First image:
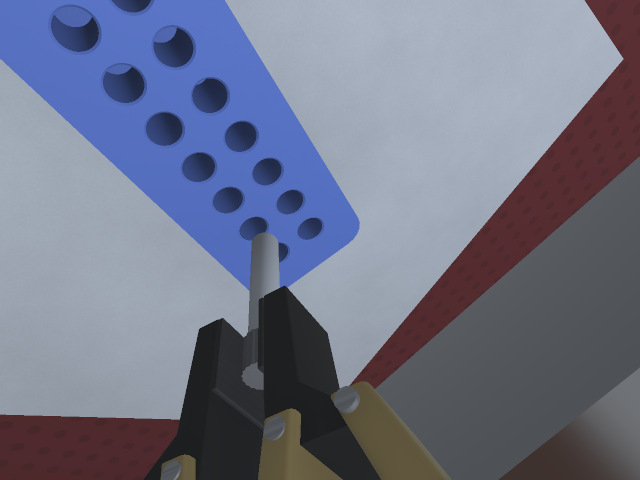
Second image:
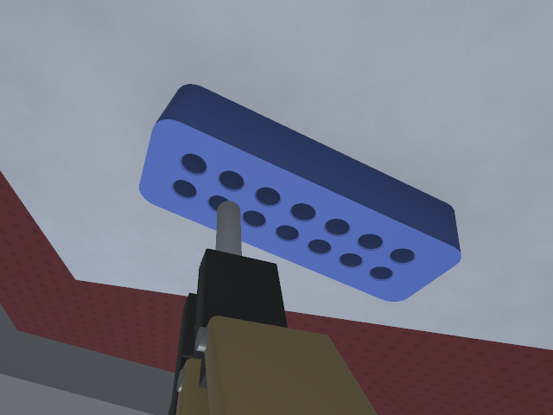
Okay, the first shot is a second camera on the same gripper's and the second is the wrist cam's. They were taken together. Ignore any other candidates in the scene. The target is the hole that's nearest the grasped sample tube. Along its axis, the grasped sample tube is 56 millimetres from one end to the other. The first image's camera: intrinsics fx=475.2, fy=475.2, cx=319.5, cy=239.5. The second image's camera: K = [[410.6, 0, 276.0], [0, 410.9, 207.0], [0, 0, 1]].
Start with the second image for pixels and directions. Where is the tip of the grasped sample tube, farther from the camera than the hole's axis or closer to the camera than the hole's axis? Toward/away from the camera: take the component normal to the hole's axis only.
farther

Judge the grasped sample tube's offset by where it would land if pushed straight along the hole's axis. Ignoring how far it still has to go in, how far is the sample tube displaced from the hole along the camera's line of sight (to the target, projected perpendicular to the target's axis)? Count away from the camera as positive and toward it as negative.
+2.2 mm

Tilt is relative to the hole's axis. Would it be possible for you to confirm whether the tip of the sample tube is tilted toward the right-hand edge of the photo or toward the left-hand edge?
It is tilted toward the left-hand edge.

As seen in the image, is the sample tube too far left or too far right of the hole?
Too far right

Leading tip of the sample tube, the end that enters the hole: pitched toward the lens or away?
Away

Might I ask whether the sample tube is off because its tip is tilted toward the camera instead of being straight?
No
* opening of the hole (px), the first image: [253, 229]
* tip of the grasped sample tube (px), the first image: [264, 242]
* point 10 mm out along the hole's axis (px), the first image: [262, 245]
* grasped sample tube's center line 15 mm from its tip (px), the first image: [264, 270]
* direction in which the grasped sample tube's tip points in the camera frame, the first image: [-0.09, -0.60, 0.80]
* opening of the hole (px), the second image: [231, 181]
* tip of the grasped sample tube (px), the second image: [228, 209]
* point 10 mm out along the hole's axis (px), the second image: [224, 198]
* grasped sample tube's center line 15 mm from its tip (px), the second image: [228, 233]
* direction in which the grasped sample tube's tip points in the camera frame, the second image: [-0.09, -0.60, 0.80]
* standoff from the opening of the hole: 12.9 mm
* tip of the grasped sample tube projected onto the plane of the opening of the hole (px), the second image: [236, 187]
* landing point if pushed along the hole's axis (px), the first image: [253, 221]

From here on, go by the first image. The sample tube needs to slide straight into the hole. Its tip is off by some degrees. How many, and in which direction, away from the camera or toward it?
8 degrees, away from the camera.

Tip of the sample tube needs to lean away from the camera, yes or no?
No
